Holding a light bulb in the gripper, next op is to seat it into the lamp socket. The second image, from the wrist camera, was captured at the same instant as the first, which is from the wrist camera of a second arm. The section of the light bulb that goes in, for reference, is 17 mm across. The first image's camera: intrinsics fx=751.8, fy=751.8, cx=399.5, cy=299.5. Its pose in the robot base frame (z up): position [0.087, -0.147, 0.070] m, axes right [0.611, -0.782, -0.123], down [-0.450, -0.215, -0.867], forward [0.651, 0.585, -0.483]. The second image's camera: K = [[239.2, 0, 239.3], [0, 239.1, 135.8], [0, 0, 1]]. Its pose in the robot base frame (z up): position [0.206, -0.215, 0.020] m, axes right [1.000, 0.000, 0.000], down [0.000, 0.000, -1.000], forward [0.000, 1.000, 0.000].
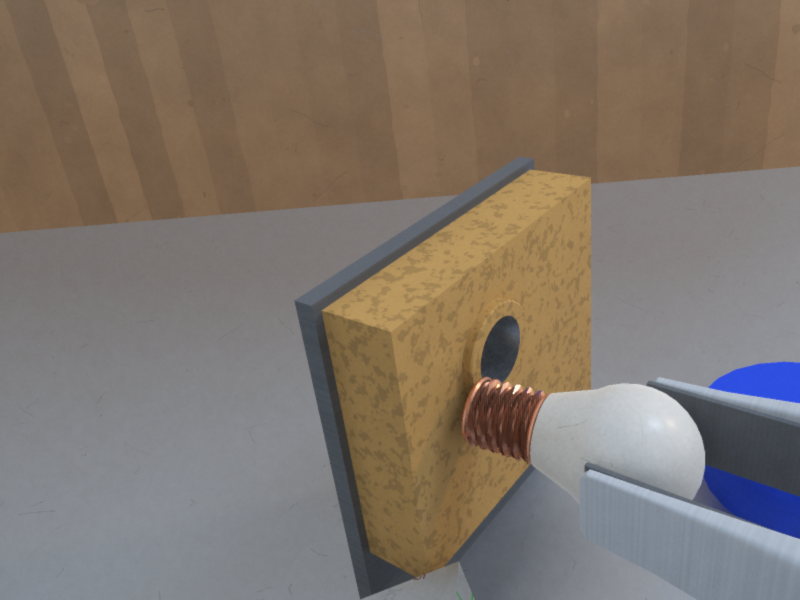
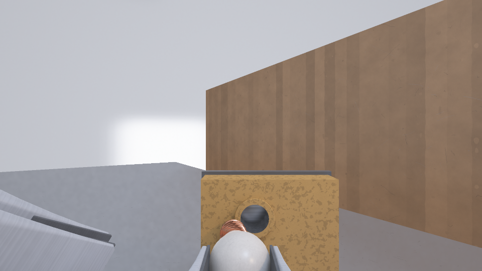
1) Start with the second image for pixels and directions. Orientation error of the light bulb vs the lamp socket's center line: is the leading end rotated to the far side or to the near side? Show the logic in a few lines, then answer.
If it were straight, the light bulb would be seen about 22° from end-on
It's seen about 25° from end-on
Its tail end leans 25 - 22 = 3° to the far side, so its leading end points to the near side
Final answer: Near side

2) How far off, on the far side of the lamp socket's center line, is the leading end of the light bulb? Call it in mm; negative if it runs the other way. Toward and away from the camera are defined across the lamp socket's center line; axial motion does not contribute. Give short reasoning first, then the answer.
The second image: leading end at [232, 231], lamp socket at [254, 218]
The first image: leading end at [476, 409], lamp socket at [501, 352]
Let g be the gap along the axis, d the offset away from the second image's camera, and s the offset to the right in the second image
s ≈ -14.2 mm
In the second image it looks 5.3 mm out along the axis: 0.33 g + 0.94 d + 0.12 s = 5.3
In the first image it looks -1.7 mm out along the axis: 0.89 g + 0.3 d + 0.35 s = -1.7
Solving: g = 1.3 mm, d = 7.0 mm
Final answer: 7.0

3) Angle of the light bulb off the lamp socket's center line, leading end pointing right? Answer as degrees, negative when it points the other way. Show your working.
Leading end at [232, 231]
30 mm back along its center line: [238, 257]
If it were straight, that would be at [231, 255]
The difference has a component of 7.1 px right
At about 1.97 px/mm, that's 7.1 / 1.97 = 3.6 mm
Its tail end leans asin(3.6 / 30) = 7° that way, so its leading end points left
Final answer: -7

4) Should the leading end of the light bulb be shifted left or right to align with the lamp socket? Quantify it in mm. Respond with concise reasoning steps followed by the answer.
Leading end at [232, 231], lamp socket at [254, 218]
Gap along the axis ≈ 1.1 mm
Pushed straight in, it lands at [232, 231]
Its miss has a component of 22.3 px left
Scale that way ≈ 1.57 px/mm
Offset = 22.3 / 1.57 = 14.2 mm
Final answer: Right, 14.2 mm
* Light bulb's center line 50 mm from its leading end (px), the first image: [698, 474]
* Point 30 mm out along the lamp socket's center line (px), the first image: [618, 386]
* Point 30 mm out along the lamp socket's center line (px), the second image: [258, 239]
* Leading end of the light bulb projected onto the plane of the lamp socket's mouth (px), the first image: [472, 408]

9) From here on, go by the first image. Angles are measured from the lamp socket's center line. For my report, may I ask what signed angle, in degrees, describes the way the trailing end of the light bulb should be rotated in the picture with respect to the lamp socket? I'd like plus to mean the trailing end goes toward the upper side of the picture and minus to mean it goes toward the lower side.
-3°

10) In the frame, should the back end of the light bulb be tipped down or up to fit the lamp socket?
down
